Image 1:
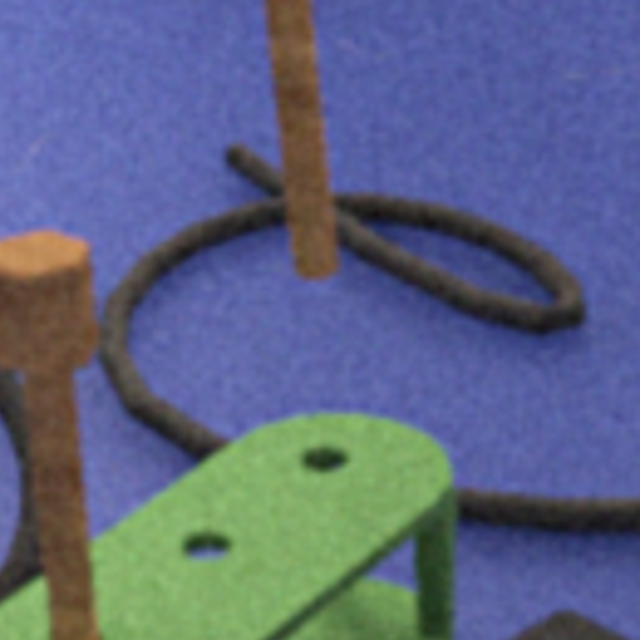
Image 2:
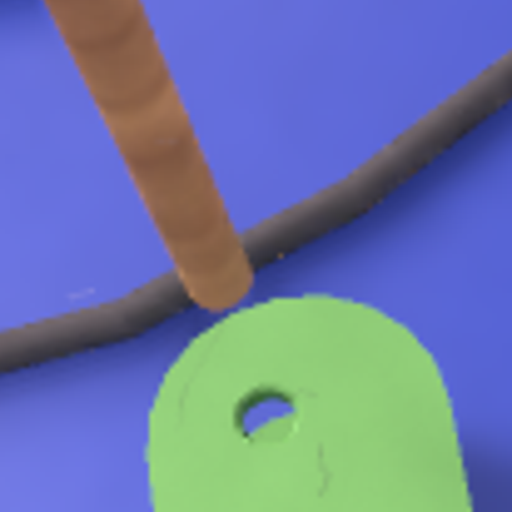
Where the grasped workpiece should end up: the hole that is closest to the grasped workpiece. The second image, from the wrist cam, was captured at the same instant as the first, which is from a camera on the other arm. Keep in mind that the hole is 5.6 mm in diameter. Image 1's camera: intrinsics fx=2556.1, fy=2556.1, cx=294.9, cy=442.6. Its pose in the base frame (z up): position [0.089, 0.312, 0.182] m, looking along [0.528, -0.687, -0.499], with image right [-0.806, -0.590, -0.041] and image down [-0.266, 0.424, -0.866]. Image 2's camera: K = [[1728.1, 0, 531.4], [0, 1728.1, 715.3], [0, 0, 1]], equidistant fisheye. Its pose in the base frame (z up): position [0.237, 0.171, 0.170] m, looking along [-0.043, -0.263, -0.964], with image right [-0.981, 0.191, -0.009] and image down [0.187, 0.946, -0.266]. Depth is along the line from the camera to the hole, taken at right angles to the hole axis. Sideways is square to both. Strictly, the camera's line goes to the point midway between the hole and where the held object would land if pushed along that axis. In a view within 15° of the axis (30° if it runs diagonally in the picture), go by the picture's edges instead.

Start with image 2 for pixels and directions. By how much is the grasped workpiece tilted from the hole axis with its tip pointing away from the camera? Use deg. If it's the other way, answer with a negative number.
2

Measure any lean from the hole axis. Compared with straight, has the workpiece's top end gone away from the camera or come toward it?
Toward

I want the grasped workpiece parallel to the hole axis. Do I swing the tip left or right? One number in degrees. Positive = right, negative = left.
-3

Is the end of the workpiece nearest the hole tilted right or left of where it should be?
right
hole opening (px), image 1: (324, 458)
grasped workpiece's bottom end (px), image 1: (316, 269)
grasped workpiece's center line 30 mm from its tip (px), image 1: (290, 27)
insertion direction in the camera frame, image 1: [0.04, 0.87, 0.50]
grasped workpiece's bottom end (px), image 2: (220, 280)
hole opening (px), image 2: (267, 415)
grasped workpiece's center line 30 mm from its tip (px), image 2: (127, 75)
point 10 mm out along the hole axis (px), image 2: (250, 367)
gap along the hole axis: 25.3 mm
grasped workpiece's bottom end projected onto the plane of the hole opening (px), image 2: (266, 415)
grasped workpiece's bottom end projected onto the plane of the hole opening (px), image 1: (324, 458)

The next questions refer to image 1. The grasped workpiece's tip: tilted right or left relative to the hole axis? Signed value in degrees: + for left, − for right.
-3

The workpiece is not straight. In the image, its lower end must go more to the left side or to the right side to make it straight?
left
